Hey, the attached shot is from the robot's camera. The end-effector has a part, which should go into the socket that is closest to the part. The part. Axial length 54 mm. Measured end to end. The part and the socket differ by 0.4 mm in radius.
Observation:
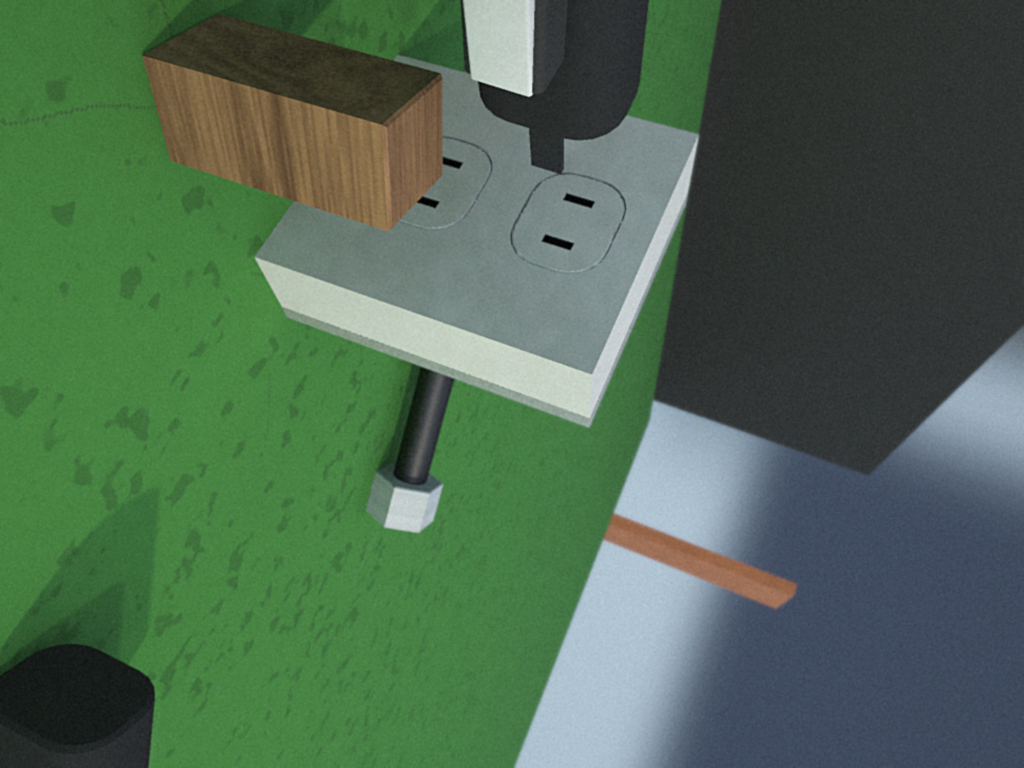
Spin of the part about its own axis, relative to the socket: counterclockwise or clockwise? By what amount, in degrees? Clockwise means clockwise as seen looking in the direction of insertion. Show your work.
Across its leading end, its midline runs from [545, 139] to [574, 148]
Matched to the socket, that would run from [545, 139] to [574, 148]
So it's rolled about 0°
Final answer: 0 degrees
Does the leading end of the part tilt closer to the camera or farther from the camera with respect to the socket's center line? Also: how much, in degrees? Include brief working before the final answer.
Leading end at [560, 143]
10 mm back along its center line: [559, 107]
If it were straight, that would be at [559, 104]
The difference has a component of 3.4 px closer to the camera
At about 3.87 px/mm, that's 3.4 / 3.87 = 0.9 mm
Its back end leans asin(0.9 / 10) = 5° that way, so its leading end points farther from the camera
Final answer: Farther, 5 degrees
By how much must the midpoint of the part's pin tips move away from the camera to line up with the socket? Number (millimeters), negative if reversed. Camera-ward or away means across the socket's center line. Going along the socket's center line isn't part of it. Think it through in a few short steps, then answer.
Leading end at [560, 143], socket at [568, 221]
Gap along the axis ≈ 24.7 mm
Pushed straight in, it lands at [560, 224]
Its miss has a component of 3.0 px closer to the camera
Scale that way ≈ 3.52 px/mm
Offset = 3.0 / 3.52 = 0.9 mm
Final answer: 0.9
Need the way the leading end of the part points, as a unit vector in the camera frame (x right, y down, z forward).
[0.06, 0.39, 0.92]
